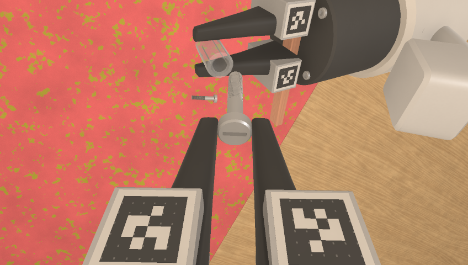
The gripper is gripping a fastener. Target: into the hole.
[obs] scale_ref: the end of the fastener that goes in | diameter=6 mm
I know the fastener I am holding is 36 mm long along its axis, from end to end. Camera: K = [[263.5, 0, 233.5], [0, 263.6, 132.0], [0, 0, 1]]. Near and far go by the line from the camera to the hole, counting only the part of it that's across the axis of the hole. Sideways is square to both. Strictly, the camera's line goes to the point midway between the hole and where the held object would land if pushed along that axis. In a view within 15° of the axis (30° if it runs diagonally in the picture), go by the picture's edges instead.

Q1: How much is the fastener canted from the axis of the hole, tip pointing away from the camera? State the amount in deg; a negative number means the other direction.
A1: 9
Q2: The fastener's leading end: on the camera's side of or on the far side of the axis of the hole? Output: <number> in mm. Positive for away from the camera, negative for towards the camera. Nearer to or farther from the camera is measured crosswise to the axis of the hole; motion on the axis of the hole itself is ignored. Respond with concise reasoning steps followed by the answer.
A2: Tip at x=235, y=77, hole at x=220, y=66
Gap along the axis ≈ 10.6 mm
Pushed straight in, it lands at x=228, y=65
Its miss has a component of 3.9 px away from the camera
Scale that way ≈ 1.92 px/mm
Offset = 3.9 / 1.92 = 2.0 mm
Answer: 2.0
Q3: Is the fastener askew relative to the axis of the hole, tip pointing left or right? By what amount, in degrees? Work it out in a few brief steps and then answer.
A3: Tip at x=235, y=77
30 mm back along its center line: x=234, y=122
If it were straight, that would be at x=262, y=120
The difference has a component of 24.4 px left
At about 2.91 px/mm, that's 24.4 / 2.91 = 8.4 mm
Its back end leans asin(8.4 / 30) = 16° that way, so its tip points right
Answer: Right, 16°
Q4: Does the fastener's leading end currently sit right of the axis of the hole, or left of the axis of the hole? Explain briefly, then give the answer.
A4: Tip at x=235, y=77, hole at x=220, y=66
Gap along the axis ≈ 10.6 mm
Pushed straight in, it lands at x=228, y=65
Its miss has a component of 7.0 px right
Scale that way ≈ 2.22 px/mm
Offset = 7.0 / 2.22 = 3.2 mm
Answer: Right
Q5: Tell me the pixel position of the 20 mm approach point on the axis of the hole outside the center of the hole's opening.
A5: x=233, y=89
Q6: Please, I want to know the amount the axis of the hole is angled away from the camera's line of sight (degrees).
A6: 32°
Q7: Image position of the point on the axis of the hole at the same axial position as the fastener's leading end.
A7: x=227, y=77
